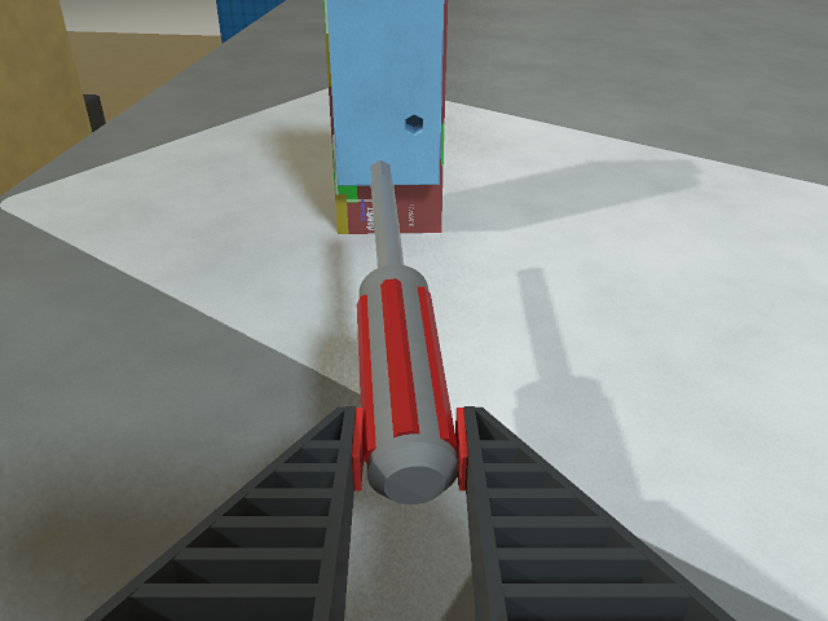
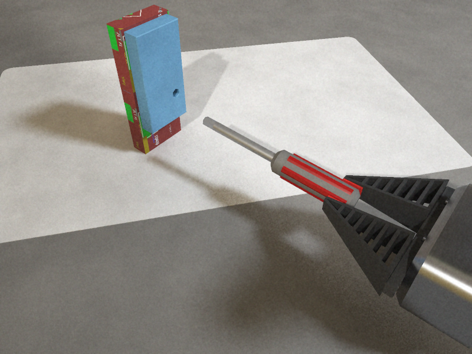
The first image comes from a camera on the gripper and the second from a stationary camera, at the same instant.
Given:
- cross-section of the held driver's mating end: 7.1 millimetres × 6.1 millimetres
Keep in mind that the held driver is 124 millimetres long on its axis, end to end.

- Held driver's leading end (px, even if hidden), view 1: [380, 169]
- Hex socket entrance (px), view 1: [414, 124]
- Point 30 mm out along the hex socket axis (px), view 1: [417, 154]
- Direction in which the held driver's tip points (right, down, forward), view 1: [-0.08, -0.62, 0.78]
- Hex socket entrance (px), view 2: [176, 93]
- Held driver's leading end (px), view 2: [205, 120]
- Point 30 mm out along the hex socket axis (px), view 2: [203, 106]
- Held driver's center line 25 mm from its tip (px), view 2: [231, 135]
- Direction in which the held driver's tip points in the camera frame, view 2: [-0.81, -0.48, 0.33]
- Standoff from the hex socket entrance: 42 mm
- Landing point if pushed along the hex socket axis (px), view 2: [165, 99]
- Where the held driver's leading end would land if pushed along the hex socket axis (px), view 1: [381, 125]

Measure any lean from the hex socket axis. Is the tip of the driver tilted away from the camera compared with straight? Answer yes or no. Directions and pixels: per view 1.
no

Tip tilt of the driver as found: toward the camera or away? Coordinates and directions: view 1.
As found, the tip is tilted 6° toward the camera.
